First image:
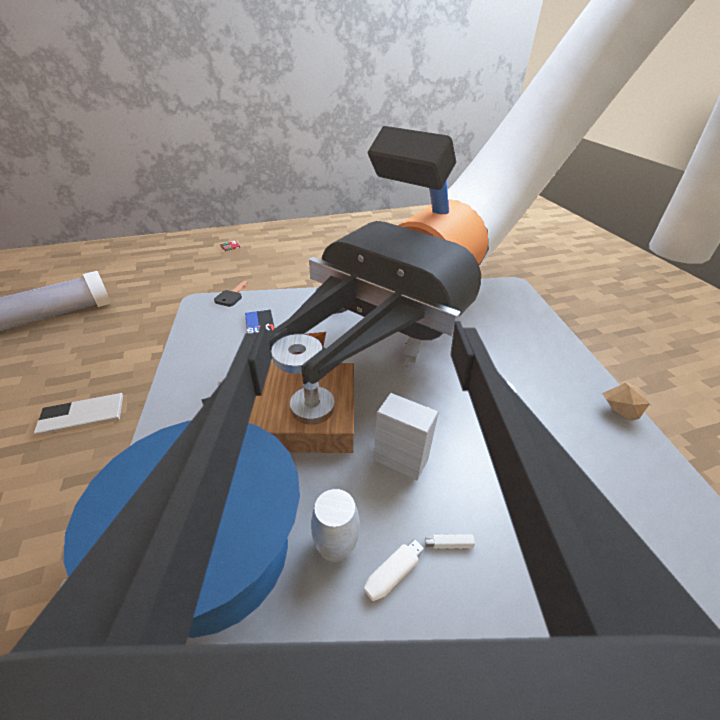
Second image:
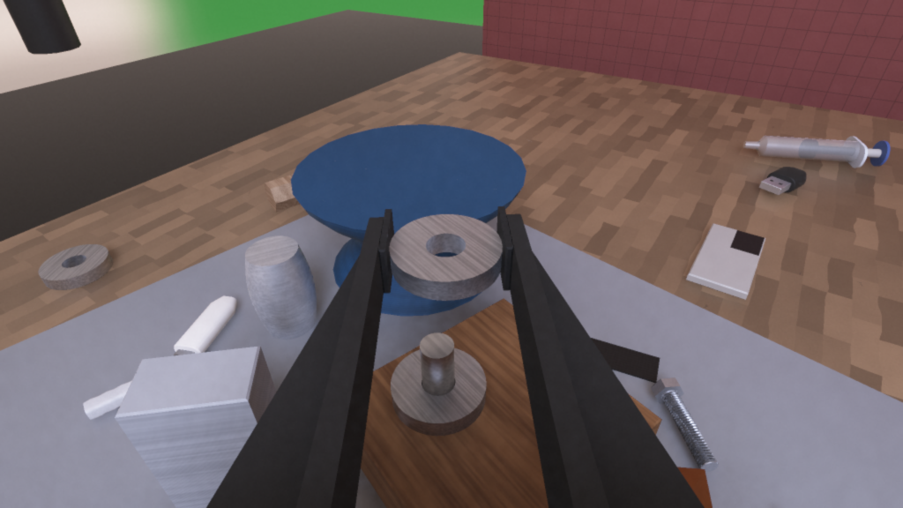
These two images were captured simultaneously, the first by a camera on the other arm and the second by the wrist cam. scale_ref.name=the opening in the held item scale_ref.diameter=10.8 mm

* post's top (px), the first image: (310, 384)
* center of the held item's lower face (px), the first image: (297, 357)
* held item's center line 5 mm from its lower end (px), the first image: (297, 351)
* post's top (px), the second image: (436, 345)
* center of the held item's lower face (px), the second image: (446, 263)
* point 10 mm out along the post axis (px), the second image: (435, 320)
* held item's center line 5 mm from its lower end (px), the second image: (445, 249)
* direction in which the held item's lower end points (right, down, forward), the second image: [0.02, 0.80, 0.60]
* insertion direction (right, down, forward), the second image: [0.02, 0.81, 0.59]
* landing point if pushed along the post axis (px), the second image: (447, 329)
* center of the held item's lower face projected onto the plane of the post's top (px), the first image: (300, 387)

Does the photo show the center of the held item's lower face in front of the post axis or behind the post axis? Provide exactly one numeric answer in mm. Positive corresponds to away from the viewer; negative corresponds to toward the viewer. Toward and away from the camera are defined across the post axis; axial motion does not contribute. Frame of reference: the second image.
6.2

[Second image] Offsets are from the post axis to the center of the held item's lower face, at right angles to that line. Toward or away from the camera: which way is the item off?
Away from the camera

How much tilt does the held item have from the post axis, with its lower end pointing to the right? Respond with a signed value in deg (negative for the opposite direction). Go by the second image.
0

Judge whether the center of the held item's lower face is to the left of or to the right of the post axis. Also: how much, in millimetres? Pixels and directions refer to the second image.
right, 3.4 mm

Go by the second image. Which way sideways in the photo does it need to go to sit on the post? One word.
left
